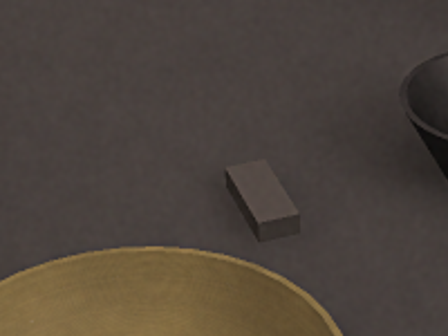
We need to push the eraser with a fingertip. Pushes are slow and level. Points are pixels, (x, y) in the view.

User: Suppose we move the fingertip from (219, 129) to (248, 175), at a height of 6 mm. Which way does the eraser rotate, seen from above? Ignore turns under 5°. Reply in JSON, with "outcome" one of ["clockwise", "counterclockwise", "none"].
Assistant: {"outcome": "none"}

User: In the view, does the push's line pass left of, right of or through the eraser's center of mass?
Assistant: Through it

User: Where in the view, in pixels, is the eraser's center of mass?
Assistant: (261, 199)

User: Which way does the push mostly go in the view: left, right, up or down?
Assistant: down
